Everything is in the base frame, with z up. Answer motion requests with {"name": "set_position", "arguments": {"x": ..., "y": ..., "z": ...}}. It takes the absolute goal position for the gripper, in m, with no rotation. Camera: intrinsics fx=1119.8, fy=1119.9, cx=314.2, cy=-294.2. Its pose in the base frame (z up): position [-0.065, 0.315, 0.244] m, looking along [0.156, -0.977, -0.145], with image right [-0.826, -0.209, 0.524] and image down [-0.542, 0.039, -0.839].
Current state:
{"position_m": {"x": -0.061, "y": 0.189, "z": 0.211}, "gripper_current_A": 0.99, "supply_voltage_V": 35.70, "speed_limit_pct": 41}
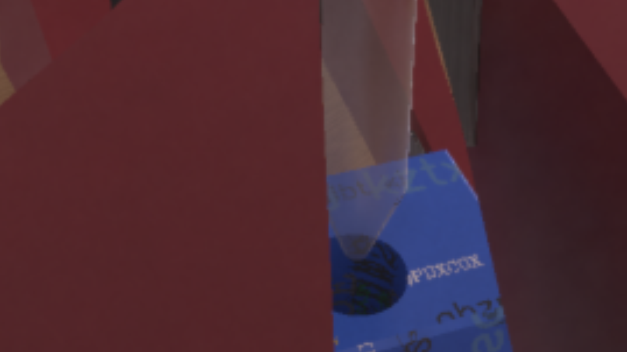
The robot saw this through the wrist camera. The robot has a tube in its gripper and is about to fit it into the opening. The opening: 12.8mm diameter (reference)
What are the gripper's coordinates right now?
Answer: {"x": -0.061, "y": 0.189, "z": 0.211}

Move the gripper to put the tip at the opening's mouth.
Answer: {"name": "set_position", "arguments": {"x": -0.062, "y": 0.190, "z": 0.209}}
